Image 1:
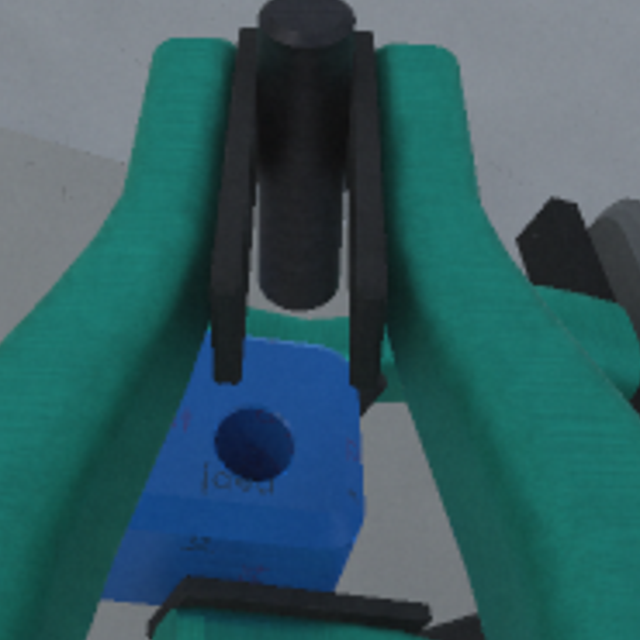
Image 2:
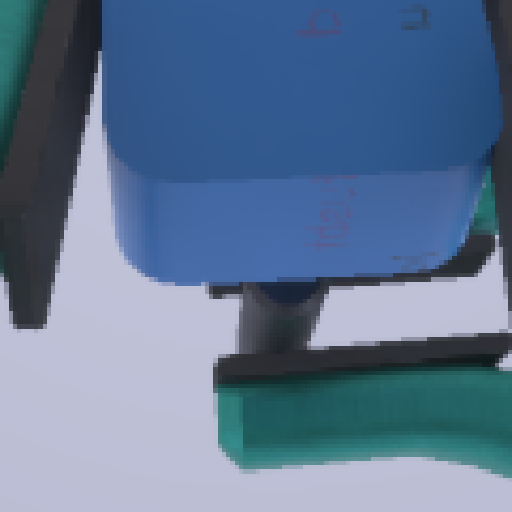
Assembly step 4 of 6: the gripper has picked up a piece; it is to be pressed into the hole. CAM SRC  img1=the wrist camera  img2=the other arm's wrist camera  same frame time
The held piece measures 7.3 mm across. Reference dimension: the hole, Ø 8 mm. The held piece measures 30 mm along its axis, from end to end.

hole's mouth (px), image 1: [255, 441]
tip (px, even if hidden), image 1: [298, 284]
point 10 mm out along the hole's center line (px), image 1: [273, 381]
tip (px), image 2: [289, 269]
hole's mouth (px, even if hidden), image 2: [323, 134]
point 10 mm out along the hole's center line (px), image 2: [314, 199]
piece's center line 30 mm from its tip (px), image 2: [271, 343]
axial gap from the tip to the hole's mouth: 0.0223 m
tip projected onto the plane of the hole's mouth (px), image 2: [303, 135]
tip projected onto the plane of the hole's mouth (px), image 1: [255, 429]
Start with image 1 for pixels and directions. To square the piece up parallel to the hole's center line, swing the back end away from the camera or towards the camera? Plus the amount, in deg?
away, 2.3°
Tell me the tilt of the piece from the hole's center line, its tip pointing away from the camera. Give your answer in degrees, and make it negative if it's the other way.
2.3
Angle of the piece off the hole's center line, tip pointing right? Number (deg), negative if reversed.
9.8
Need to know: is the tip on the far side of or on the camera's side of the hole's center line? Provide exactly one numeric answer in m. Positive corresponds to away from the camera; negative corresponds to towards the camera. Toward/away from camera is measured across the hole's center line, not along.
0.0014
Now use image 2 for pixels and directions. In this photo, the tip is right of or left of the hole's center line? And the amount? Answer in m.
left, 0.0014 m
